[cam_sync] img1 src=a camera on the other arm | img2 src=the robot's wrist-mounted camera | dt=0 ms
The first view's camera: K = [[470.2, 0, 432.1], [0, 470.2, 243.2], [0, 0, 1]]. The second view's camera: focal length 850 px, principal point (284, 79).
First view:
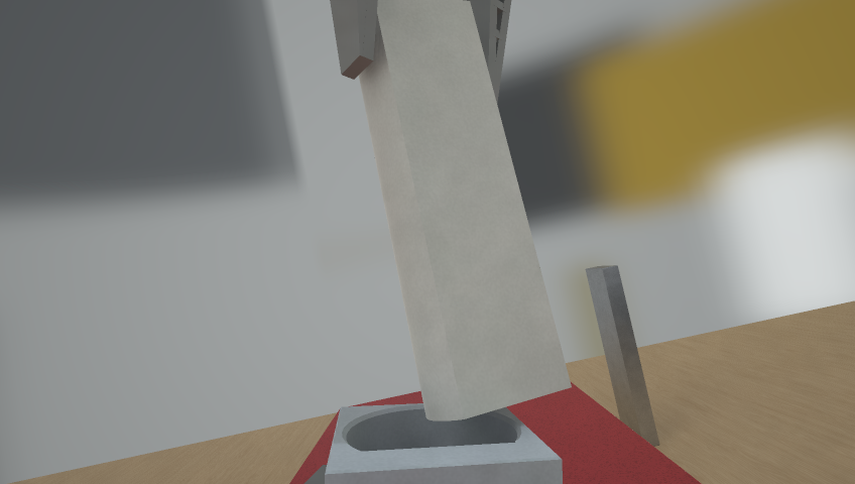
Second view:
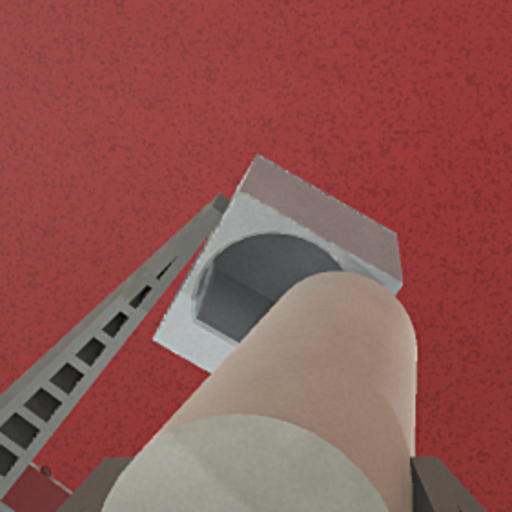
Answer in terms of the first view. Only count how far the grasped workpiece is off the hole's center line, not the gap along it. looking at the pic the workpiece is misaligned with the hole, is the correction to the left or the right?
to the left
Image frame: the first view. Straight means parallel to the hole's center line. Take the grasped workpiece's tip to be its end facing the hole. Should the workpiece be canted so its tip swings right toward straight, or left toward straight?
Left
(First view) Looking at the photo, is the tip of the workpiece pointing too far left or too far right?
It's pointing too far right.
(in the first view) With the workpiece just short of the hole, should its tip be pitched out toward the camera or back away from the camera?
Back away from the camera
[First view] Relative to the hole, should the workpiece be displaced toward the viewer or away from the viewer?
Toward the viewer
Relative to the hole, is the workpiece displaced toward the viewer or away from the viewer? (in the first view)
Away from the viewer
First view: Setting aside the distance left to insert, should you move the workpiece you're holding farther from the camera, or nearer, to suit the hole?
Nearer
